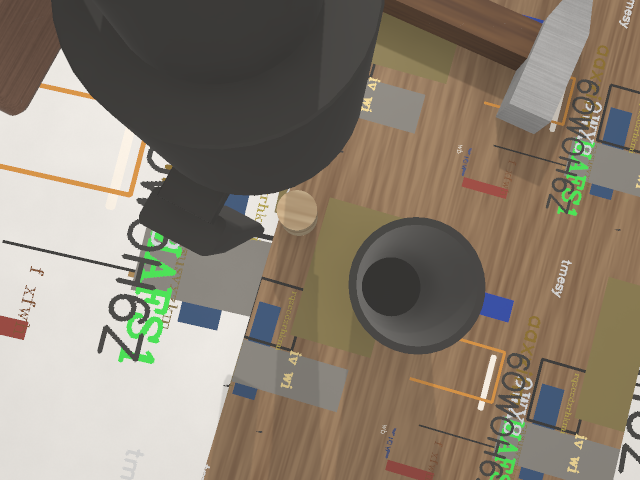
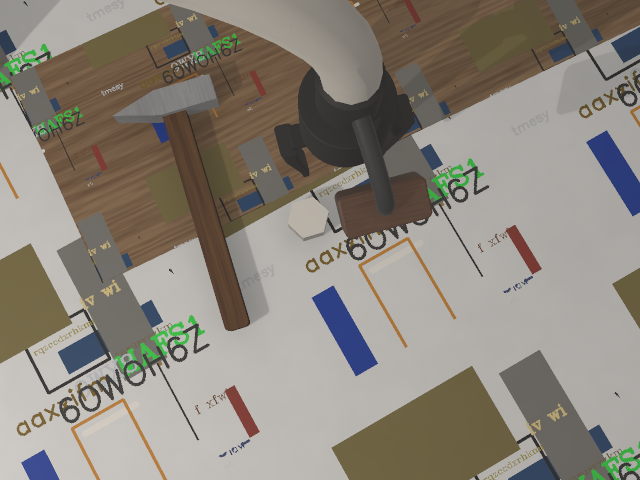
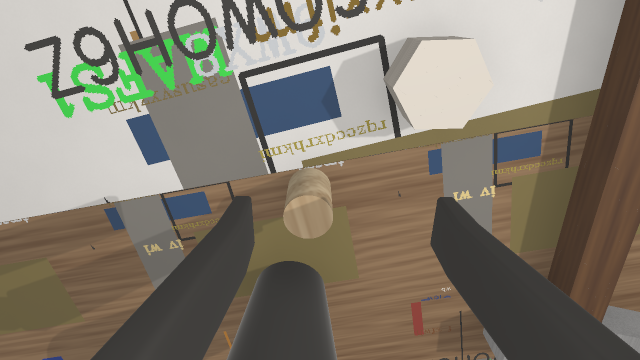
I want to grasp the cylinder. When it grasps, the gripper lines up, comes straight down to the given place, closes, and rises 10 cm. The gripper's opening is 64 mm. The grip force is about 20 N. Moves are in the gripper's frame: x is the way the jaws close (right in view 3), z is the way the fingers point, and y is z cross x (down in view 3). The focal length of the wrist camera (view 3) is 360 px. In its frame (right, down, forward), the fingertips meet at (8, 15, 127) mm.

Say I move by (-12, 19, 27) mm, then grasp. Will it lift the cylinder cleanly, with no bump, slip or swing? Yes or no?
No

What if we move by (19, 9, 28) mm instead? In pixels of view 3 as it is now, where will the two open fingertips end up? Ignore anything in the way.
(307, 205) and (454, 206)

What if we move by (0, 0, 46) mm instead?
(268, 171) and (404, 171)

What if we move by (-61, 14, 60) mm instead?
(156, 184) and (279, 185)
